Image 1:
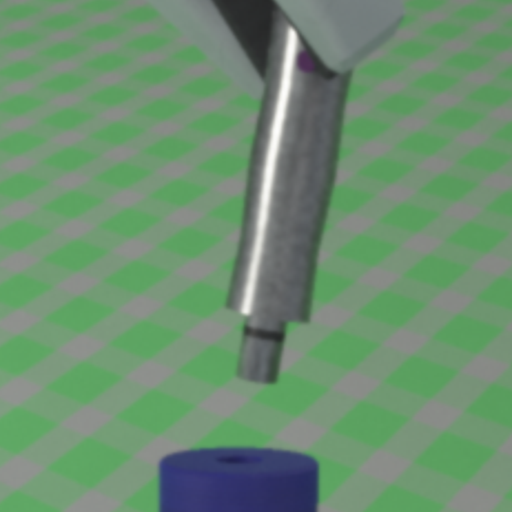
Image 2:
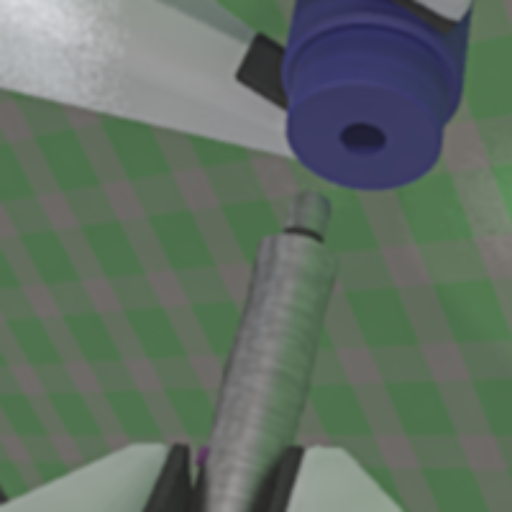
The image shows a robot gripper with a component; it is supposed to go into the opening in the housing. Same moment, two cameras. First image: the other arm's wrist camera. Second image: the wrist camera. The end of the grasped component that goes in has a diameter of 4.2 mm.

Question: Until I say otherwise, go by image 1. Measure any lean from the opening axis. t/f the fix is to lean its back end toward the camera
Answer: false
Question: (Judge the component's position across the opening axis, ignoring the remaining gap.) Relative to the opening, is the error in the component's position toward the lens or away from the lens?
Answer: Toward the lens
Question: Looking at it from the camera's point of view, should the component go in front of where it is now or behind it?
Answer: behind
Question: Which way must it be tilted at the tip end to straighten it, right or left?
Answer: right
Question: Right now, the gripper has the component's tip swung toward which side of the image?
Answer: Left
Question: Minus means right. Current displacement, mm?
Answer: -1.7 mm
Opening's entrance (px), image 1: [239, 459]
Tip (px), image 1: [256, 379]
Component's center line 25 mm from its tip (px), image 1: [301, 120]
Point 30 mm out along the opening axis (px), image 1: [239, 158]
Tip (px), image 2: [312, 202]
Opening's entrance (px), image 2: [363, 140]
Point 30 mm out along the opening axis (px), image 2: [325, 379]
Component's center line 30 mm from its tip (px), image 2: [242, 473]
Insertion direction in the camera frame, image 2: [0.12, -0.84, 0.52]
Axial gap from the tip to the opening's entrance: 8.7 mm
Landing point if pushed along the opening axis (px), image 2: [323, 138]
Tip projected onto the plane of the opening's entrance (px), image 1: [255, 465]
